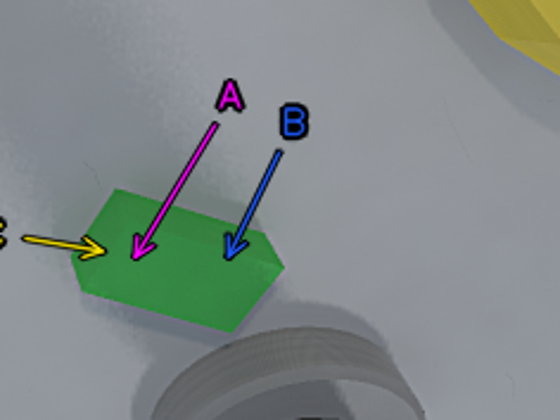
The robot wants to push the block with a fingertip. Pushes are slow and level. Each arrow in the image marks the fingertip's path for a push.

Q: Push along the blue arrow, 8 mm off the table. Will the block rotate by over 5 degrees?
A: Yes.
